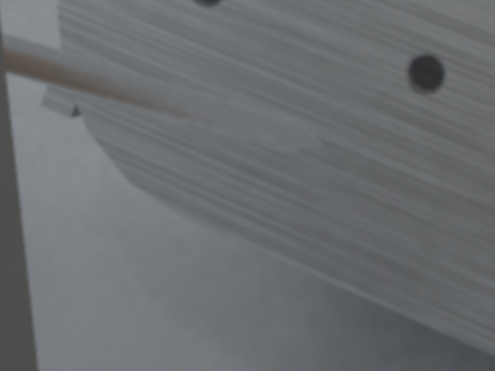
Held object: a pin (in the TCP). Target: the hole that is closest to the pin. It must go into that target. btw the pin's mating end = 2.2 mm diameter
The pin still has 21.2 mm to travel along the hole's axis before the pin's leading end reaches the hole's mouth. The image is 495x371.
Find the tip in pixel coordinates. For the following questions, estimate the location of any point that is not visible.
(320, 144)
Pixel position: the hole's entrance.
(425, 73)
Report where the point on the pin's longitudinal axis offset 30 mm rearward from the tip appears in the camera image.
(22, 58)
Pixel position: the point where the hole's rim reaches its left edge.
(407, 73)
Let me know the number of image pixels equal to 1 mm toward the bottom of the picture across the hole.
12.5
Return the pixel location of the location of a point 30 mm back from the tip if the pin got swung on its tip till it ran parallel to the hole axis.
(208, 197)
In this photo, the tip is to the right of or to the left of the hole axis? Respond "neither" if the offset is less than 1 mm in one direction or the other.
left
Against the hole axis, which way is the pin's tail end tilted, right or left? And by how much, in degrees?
left, 24.1°
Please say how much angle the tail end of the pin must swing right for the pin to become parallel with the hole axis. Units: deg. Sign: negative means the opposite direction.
+24.1
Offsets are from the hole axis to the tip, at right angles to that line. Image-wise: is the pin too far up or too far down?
Too far down
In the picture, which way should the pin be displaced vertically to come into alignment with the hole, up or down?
Up
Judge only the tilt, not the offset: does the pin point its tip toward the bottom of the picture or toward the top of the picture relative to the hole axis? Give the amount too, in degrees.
down, 13.6°
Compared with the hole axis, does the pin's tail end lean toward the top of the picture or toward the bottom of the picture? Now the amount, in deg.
up, 13.6°
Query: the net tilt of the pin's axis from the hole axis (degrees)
28.1°
